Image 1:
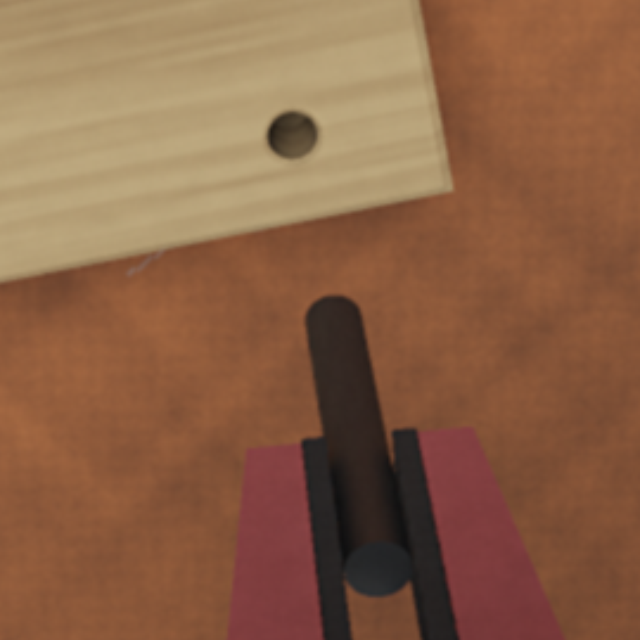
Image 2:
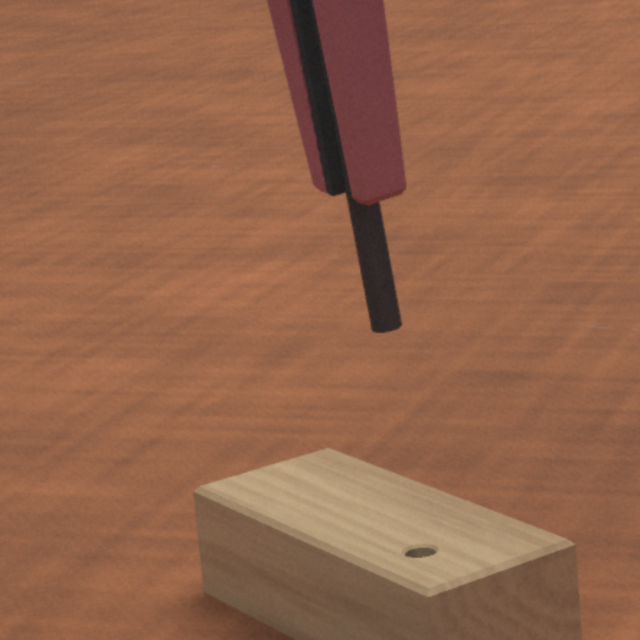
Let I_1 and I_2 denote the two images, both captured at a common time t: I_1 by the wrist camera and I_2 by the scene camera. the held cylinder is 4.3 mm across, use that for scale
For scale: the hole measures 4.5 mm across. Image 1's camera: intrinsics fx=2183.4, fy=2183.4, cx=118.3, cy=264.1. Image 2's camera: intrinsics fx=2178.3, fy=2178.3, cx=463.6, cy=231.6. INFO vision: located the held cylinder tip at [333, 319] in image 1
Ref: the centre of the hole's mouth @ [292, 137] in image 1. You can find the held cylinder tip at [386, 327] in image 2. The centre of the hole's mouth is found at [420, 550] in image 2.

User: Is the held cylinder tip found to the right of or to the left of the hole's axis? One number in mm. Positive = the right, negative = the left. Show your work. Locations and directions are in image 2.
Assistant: Tip at [386, 327], hole at [420, 550]
Gap along the axis ≈ 33.5 mm
Pushed straight in, it lands at [406, 558]
Its miss has a component of 14.6 px to the left
Scale that way ≈ 7.13 px/mm
Offset = 14.6 / 7.13 = 2.0 mm
=> -2.0

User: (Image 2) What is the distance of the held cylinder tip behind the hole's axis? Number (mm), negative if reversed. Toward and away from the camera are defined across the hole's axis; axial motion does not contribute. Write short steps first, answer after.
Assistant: Image 2: tip at [386, 327], hole at [420, 550]
Image 1: tip at [333, 319], hole at [292, 137]
Let g be the gap along the axis, d the offset away from image 2's camera, and s the offset to the right in image 2
s ≈ -2.0 mm
In image 2 it looks 30.4 mm out along the axis: 0.93 g + 0.36 d = 30.4
In image 1 it looks 1.0 mm across the axis (right is positive): -0.86 d + 0.52 s = 1.0
Solving: g = 33.6 mm, d = -2.4 mm
=> -2.4

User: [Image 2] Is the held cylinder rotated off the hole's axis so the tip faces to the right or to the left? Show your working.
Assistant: Tip at [386, 327]
10 mm back along its center line: [374, 258]
If it were straight, that would be at [380, 256]
The difference has a component of 7.0 px to the left
At about 7.41 px/mm, that's 7.0 / 7.41 = 0.9 mm
Its tail end leans asin(0.9 / 10) = 5° that way, so its tip points to the right
=> right

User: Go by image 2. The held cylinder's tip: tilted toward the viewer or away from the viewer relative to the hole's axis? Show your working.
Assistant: If it were straight, the held cylinder would be seen about 75° from end-on
It's seen about 71° from end-on
Its tail end leans 75 - 71 = 4° toward the viewer, so its tip points away from the viewer
=> away
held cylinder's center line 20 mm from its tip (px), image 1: [360, 472]
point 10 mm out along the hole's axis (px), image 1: [298, 176]
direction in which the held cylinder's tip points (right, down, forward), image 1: [0.00, -0.48, 0.88]
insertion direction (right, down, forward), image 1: [0.02, -0.38, 0.93]
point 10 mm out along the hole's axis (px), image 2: [414, 483]
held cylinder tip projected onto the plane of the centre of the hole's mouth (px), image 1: [308, 167]

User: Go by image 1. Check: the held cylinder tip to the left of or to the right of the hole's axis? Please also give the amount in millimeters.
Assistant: right, 0.9 mm

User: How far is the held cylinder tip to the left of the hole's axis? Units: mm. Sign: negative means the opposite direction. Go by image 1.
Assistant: -0.9
